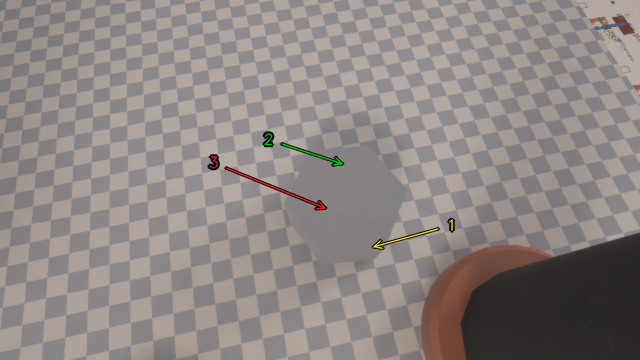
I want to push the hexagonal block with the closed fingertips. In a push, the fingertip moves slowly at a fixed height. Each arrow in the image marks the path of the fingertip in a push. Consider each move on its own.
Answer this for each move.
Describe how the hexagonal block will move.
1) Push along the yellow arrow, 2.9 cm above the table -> It slides, and turns clockwise by about 25° (seen from above).
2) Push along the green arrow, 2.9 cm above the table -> It slides, and turns clockwise by about 25° (seen from above).
